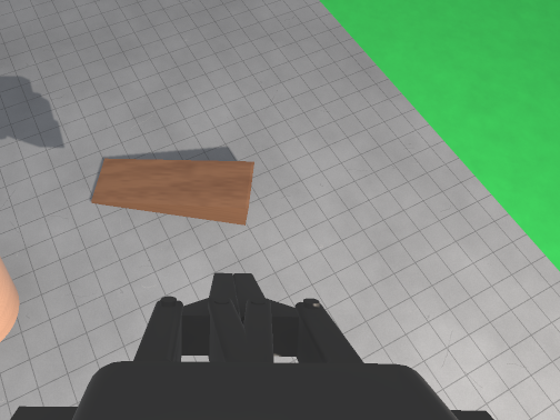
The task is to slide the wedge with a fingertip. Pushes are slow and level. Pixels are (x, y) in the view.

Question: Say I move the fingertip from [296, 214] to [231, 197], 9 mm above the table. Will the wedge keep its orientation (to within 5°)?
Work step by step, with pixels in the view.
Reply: In the view, it goes mostly left.
The center of mass is at [192, 188].
The push's line passes through the center of mass.
Pushing left, through the center of mass, slides it with almost no turn.
Answer: Yes.
